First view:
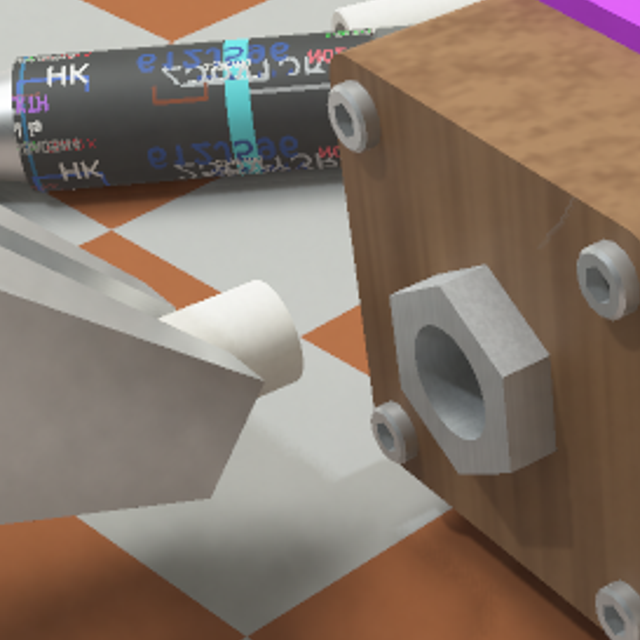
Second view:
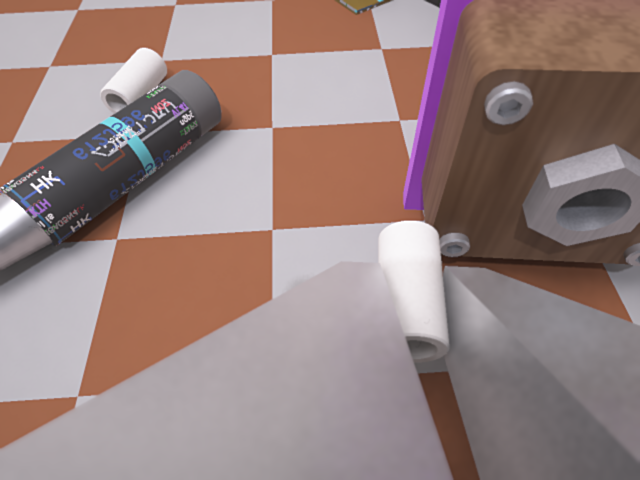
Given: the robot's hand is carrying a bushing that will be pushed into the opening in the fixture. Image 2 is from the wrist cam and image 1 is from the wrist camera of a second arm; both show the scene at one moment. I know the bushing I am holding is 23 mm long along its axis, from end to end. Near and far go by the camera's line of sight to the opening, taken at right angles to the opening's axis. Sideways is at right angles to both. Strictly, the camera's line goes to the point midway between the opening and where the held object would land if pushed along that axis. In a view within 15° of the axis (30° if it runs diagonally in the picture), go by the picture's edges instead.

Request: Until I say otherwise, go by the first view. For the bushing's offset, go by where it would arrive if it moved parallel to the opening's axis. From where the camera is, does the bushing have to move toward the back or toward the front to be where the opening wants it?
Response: front
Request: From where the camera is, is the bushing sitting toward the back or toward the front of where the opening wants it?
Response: back
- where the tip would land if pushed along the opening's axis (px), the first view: [290, 324]
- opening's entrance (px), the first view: [449, 383]
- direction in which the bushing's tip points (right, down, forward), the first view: [0.80, -0.41, 0.43]
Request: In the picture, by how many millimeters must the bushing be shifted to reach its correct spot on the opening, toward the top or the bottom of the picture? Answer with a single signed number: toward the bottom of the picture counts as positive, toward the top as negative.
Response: +11.9 mm
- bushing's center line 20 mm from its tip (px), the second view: [412, 333]
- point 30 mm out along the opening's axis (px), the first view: [179, 507]
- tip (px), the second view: [408, 239]
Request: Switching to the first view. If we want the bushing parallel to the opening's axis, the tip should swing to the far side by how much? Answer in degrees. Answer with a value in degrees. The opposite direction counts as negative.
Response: 0
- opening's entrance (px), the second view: [592, 210]
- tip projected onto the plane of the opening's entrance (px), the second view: [408, 231]
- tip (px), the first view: [274, 331]
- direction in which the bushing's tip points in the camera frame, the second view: [0.08, -0.80, 0.59]
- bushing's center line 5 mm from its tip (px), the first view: [234, 347]
